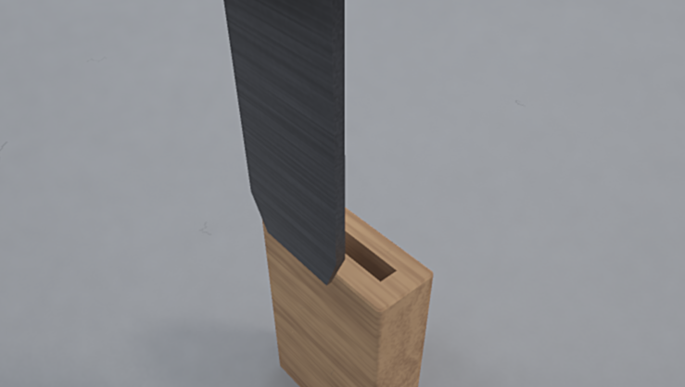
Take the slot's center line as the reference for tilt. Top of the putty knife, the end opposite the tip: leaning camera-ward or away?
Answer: Camera-ward
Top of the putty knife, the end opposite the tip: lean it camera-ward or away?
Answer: Away
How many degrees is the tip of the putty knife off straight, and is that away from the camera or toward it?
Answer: 2°, away from the camera
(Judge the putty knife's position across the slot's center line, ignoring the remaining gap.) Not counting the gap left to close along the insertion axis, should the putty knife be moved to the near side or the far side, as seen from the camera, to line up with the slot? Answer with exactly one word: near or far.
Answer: far
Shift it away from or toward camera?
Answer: Away
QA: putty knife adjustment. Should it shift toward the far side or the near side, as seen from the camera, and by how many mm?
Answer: Far side, 8.3 mm
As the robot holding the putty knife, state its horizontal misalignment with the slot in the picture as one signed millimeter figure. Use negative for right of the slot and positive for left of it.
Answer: +8.1 mm
